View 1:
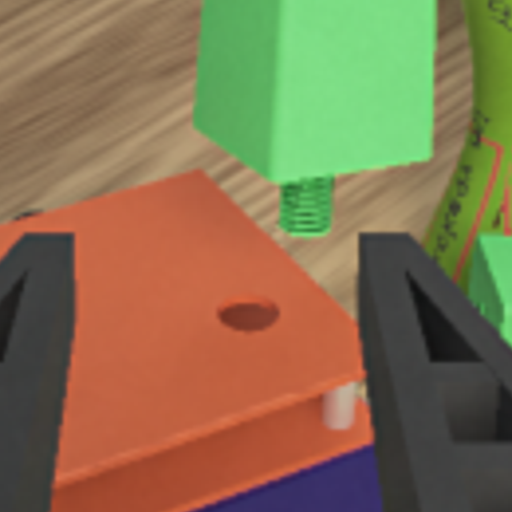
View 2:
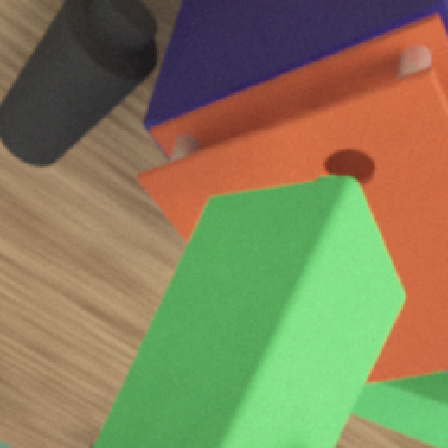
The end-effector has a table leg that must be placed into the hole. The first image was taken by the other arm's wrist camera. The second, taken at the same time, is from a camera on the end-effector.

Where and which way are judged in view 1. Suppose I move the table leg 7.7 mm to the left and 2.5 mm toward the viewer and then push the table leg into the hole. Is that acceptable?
Not yet. Tilt the table leg's tail end 12 degrees toward the viewer, pivoting on its tip. Then make that move, and push it straight in.
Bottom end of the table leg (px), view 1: (304, 227)
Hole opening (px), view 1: (248, 312)
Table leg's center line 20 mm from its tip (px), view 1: (312, 96)
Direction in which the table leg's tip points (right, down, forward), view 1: [-0.03, 0.90, 0.43]
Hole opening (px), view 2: (348, 169)
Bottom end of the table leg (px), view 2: (332, 192)
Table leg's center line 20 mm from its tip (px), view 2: (291, 279)
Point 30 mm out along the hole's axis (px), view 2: (328, 298)
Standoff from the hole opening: 14.2 mm
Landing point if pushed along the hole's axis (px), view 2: (342, 133)
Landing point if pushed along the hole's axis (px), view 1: (299, 305)
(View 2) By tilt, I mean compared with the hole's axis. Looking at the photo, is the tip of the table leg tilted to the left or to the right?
To the right.
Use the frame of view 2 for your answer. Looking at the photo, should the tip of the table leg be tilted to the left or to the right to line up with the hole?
To the left.
